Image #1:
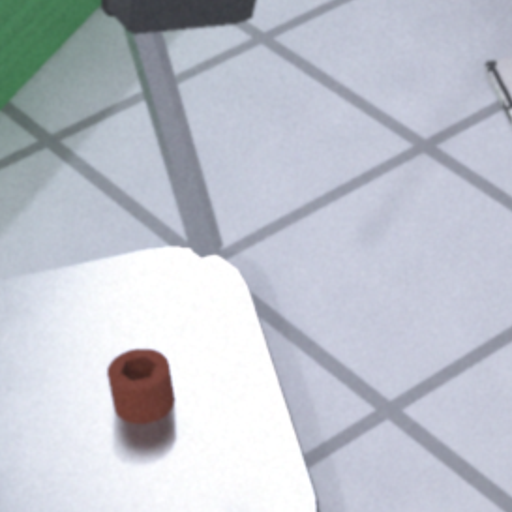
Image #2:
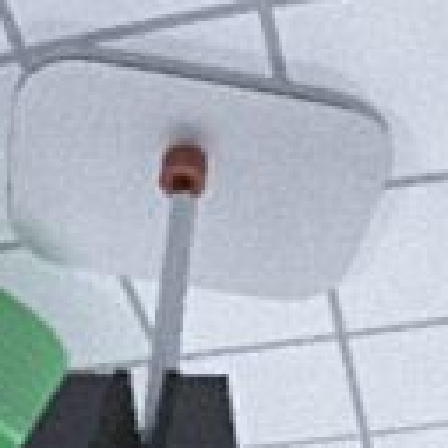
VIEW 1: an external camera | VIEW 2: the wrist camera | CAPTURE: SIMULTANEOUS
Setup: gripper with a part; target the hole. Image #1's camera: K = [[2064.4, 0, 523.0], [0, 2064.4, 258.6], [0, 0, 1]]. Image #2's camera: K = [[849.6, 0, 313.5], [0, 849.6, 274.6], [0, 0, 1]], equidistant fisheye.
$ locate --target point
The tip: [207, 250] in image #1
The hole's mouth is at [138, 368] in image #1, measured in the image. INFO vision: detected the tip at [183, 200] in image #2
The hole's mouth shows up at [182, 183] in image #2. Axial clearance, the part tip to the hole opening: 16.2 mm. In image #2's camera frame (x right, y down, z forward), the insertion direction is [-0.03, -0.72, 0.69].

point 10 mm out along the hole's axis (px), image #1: [127, 308]
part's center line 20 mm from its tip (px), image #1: [169, 119]
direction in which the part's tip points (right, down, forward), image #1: [0.12, 0.74, 0.66]
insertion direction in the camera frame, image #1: [0.02, 0.77, 0.64]
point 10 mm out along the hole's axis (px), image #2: [177, 224]
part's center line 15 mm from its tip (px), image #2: [173, 284]
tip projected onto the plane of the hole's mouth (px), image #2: [191, 132]
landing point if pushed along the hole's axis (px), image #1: [222, 349]
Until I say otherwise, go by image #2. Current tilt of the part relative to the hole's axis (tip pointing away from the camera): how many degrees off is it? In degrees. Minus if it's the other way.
-6
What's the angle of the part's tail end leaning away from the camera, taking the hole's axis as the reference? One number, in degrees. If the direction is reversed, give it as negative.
6
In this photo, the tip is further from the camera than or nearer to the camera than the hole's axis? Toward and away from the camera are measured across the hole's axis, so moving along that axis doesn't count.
nearer
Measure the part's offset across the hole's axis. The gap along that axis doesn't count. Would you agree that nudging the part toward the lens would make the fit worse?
Yes
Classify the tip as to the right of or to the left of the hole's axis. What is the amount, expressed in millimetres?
0.5 mm right
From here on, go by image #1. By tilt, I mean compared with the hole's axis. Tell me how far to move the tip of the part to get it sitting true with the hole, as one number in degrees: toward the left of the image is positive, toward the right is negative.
6°
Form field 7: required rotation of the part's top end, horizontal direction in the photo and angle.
Right, 6°
